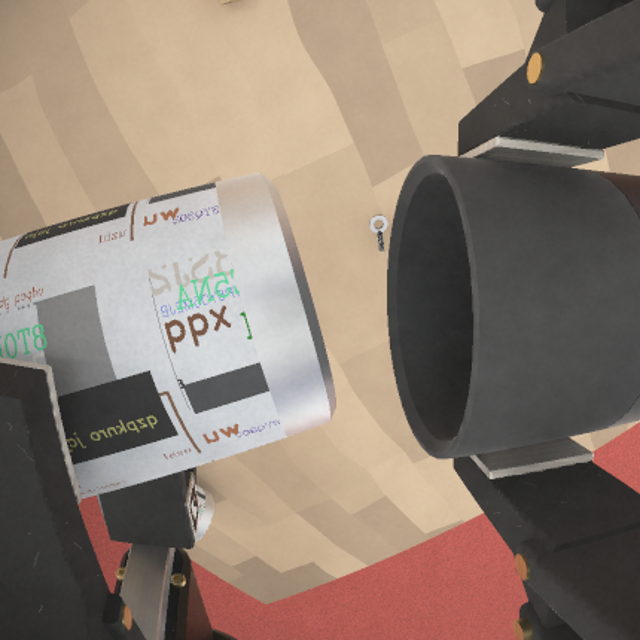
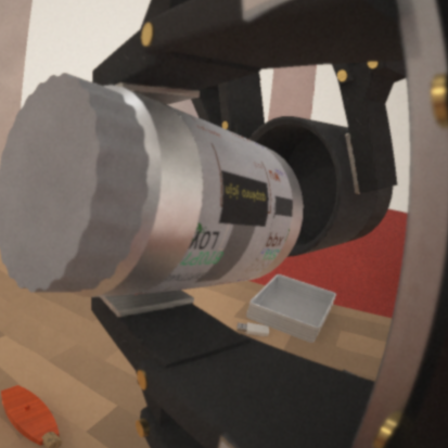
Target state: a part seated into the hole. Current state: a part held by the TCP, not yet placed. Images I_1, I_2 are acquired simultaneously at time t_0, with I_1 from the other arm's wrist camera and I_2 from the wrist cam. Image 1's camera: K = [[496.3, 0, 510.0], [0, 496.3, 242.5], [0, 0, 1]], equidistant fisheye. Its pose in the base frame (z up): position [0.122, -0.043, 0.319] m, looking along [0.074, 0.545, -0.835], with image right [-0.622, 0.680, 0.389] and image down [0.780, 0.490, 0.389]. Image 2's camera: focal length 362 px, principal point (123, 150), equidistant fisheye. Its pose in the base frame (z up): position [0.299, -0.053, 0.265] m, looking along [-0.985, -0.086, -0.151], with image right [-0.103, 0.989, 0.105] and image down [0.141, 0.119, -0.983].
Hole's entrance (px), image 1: (418, 307)
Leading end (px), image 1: (295, 296)
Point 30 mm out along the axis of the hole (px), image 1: (268, 310)
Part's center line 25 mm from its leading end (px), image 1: (183, 328)
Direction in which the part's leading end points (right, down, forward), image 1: [0.82, -0.24, 0.52]
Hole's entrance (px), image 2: (281, 186)
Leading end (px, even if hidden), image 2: (242, 212)
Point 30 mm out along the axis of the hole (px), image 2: (232, 187)
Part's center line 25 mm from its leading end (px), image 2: (203, 207)
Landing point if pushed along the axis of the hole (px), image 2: (281, 208)
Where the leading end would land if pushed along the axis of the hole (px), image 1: (406, 295)

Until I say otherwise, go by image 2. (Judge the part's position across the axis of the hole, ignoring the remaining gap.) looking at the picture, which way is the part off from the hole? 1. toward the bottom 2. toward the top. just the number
1

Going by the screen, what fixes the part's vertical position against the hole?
Bring it higher

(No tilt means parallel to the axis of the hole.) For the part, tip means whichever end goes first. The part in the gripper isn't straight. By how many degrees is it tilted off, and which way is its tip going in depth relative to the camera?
14.1°, tip away from the camera

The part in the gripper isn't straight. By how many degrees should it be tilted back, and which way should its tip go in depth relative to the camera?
14.1°, tip toward the camera

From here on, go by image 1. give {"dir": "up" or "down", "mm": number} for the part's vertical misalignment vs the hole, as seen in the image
{"dir": "up", "mm": 3}

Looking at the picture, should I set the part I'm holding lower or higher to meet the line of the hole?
lower
